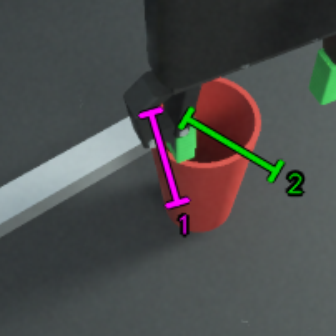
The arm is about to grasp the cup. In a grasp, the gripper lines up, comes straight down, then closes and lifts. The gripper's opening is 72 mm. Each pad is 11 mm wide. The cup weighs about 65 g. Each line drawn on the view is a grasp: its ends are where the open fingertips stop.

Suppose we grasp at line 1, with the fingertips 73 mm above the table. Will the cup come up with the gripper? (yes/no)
no
